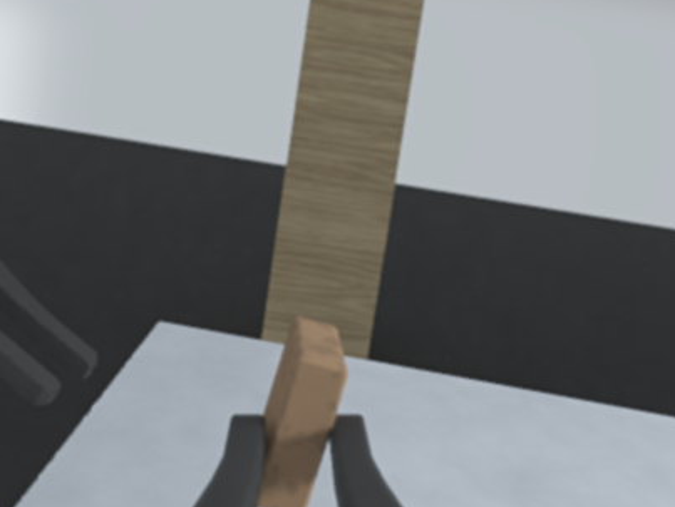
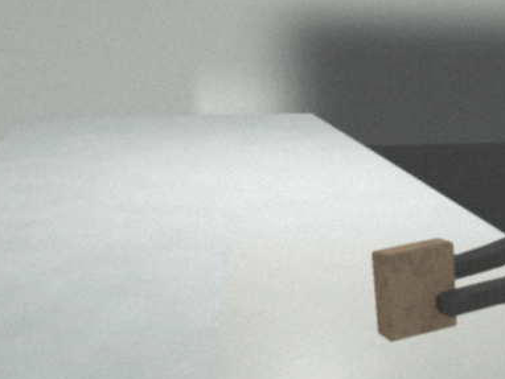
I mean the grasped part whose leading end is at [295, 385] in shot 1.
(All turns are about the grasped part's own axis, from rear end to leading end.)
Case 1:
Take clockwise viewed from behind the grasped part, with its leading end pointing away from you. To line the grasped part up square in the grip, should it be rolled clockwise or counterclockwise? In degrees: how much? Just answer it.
17.0° counterclockwise
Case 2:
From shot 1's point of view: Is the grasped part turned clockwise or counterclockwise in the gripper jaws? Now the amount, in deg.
17.0° clockwise
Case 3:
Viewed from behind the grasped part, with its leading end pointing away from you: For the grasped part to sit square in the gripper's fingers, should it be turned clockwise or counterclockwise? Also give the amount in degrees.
17.0° counterclockwise
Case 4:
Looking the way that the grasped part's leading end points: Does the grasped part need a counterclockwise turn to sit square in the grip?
Yes
